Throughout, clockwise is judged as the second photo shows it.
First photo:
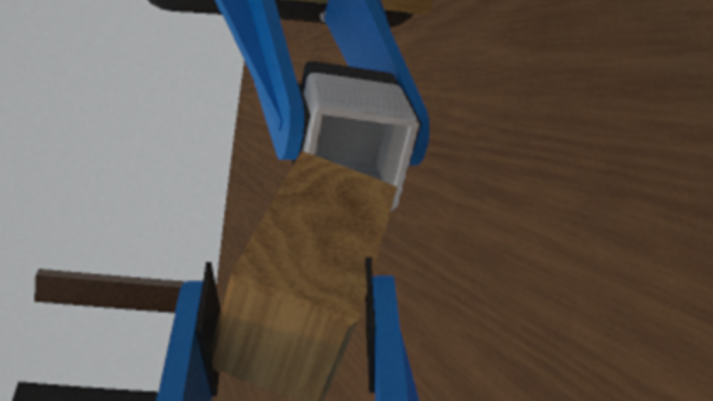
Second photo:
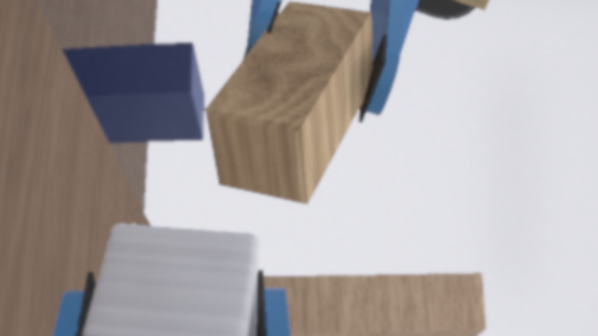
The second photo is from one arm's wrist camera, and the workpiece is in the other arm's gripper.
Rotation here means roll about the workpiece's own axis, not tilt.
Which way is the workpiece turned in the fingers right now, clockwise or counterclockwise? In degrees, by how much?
counterclockwise, 19 deg
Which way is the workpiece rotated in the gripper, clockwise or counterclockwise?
counterclockwise
